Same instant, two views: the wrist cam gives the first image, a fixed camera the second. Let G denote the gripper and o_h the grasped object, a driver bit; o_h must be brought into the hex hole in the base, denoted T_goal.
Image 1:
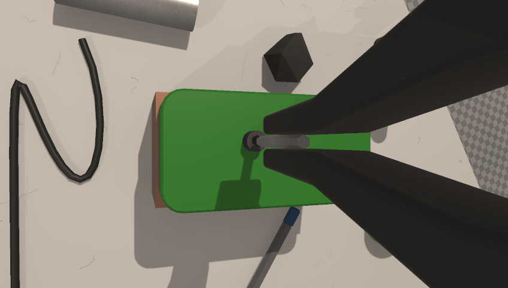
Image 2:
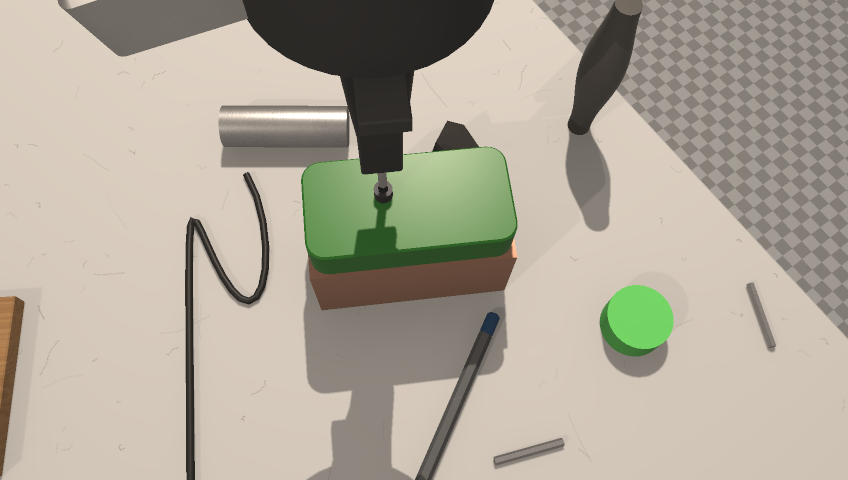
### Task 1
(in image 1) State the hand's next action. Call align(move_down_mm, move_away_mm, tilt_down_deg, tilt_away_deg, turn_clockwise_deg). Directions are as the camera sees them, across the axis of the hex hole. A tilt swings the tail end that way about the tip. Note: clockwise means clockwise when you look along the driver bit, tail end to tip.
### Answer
align(-0.1, 0.0, 0, 0, 0)
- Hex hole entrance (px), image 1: (257, 141)
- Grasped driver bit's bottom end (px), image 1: (261, 141)
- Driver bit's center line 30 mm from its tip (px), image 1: (295, 141)
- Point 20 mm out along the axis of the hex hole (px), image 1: (276, 141)
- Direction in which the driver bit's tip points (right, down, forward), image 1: [-0.30, -0.01, 0.95]
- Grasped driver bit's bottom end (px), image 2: (382, 184)
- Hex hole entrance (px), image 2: (383, 188)
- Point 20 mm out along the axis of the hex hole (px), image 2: (381, 166)
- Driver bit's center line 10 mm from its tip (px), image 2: (382, 173)
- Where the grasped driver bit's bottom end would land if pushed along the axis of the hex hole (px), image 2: (383, 188)
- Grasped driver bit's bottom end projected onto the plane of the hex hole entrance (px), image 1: (257, 141)
